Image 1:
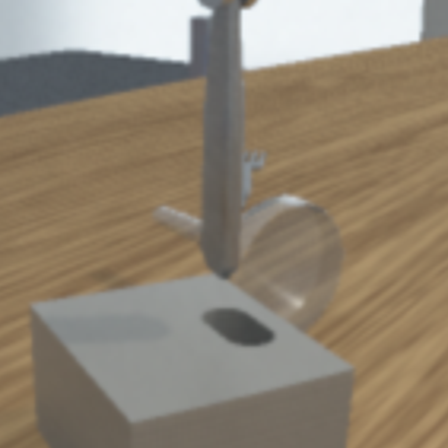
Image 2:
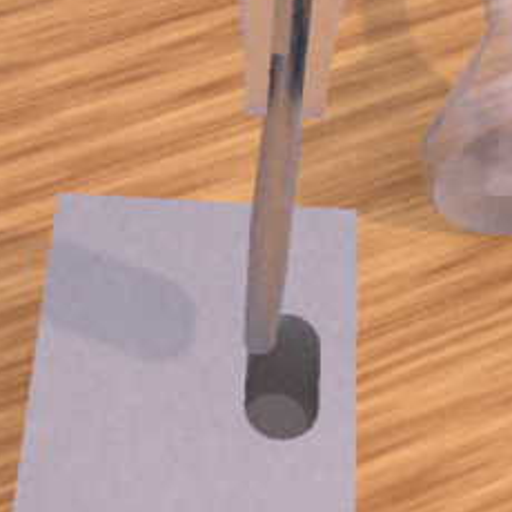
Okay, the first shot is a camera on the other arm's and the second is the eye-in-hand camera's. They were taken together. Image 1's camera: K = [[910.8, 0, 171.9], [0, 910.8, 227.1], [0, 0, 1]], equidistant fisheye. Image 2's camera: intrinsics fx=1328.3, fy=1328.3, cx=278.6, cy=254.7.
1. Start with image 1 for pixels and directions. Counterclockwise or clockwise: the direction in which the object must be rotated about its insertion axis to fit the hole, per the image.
counterclockwise
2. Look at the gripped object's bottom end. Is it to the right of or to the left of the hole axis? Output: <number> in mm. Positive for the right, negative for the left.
-5.1
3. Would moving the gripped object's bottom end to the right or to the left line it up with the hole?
right
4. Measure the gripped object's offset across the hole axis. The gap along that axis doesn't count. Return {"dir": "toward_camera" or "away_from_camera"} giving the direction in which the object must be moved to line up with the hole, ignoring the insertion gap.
{"dir": "toward_camera"}
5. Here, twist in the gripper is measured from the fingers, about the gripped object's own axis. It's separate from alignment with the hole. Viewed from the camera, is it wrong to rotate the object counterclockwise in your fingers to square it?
No
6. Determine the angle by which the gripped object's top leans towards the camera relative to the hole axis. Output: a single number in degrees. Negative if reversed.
0.0
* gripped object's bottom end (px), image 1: [219, 272]
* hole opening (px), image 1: [237, 326]
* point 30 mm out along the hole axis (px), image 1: [242, 211]
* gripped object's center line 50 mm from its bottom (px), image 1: [224, 69]
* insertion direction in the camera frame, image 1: [-0.01, 0.95, 0.31]
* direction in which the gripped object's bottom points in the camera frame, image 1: [-0.01, 0.95, 0.31]
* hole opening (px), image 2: [282, 375]
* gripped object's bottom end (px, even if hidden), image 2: [264, 320]
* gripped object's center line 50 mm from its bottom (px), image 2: [278, 149]
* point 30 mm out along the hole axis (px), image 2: [292, 293]
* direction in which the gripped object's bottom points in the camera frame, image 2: [-0.05, 0.50, 0.87]
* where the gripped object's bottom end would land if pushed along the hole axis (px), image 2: [261, 356]
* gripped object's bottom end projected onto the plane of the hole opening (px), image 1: [217, 323]
